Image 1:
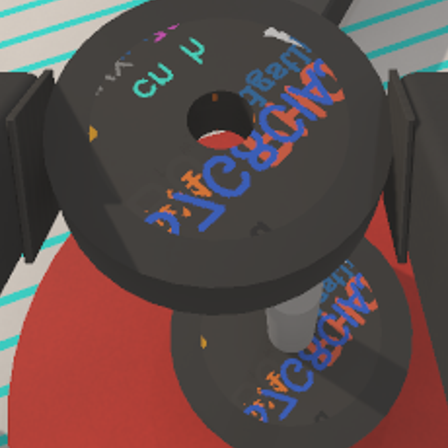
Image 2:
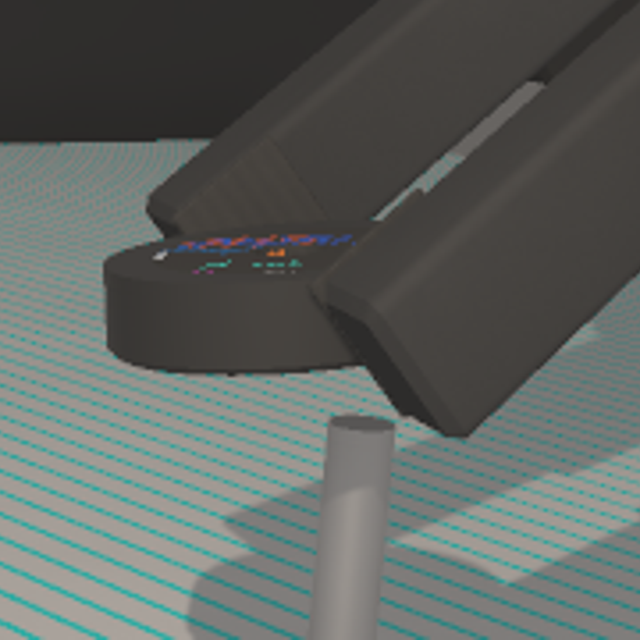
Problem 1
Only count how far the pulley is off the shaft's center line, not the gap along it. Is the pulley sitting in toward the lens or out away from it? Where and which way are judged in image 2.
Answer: in

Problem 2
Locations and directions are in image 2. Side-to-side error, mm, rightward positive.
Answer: -8.7 mm

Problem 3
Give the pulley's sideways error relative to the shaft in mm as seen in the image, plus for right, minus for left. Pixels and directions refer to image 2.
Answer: -8.7 mm

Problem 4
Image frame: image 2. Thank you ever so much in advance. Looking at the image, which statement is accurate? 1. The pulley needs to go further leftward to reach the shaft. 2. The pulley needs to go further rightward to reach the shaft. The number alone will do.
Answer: 2

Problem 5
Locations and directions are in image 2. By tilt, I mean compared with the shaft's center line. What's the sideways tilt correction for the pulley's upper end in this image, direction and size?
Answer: Right, 8.4°
